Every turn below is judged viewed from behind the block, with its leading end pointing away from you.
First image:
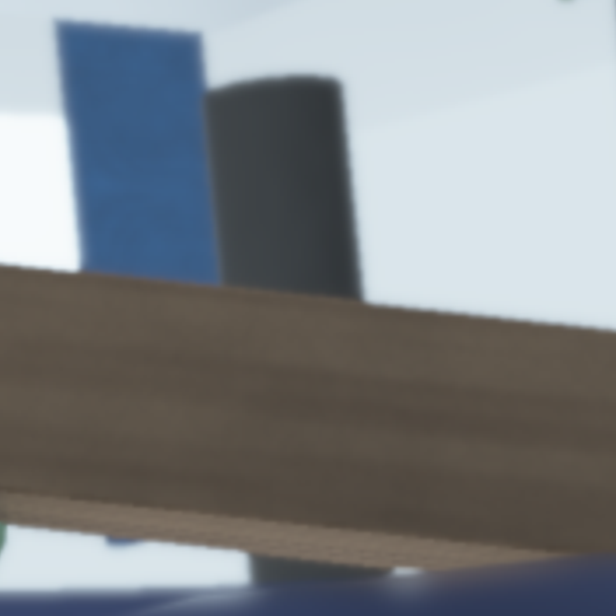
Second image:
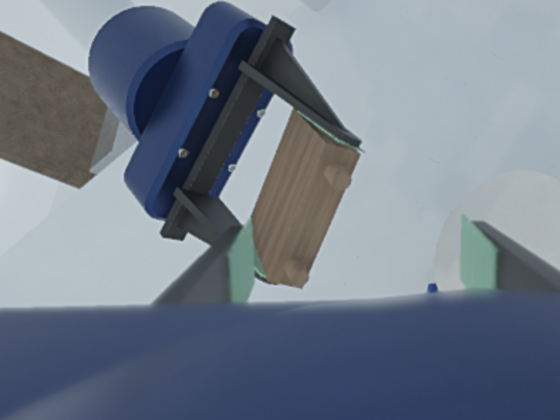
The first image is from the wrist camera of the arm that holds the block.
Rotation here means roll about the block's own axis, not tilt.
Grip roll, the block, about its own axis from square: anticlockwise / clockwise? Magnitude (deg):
Clockwise, 8°
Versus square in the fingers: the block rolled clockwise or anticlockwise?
Clockwise
